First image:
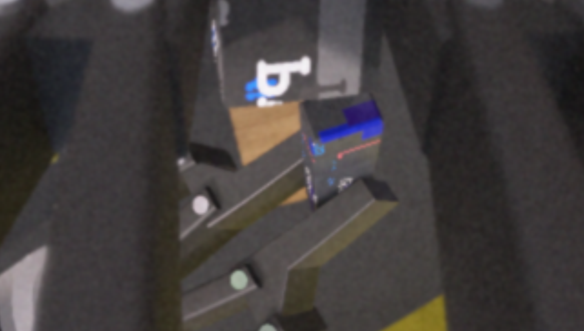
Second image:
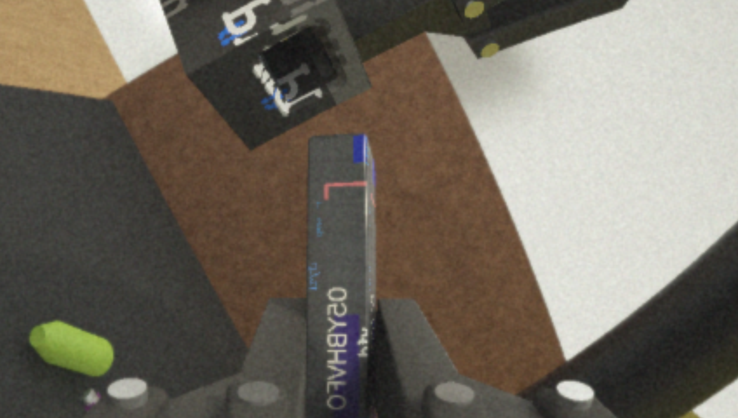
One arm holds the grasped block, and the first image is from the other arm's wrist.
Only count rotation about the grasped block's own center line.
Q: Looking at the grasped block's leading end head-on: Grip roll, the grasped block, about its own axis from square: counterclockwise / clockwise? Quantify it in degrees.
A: 11° clockwise
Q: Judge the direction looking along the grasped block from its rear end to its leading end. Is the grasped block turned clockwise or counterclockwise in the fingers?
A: Counterclockwise
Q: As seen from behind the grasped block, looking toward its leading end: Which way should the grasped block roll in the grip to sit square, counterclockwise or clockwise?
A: Clockwise
